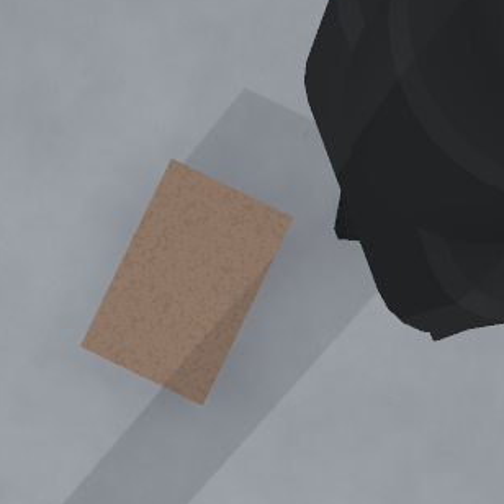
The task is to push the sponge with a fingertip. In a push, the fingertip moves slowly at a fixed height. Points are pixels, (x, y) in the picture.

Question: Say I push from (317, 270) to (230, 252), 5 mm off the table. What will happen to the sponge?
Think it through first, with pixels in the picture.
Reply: In the picture, it goes mostly left.
The center of mass is at (187, 285).
The push's line passes above the center of mass.
Pushing left, above the center of mass, turns it counterclockwise.
Answer: It slides, and turns counterclockwise by about 20° (seen from above).
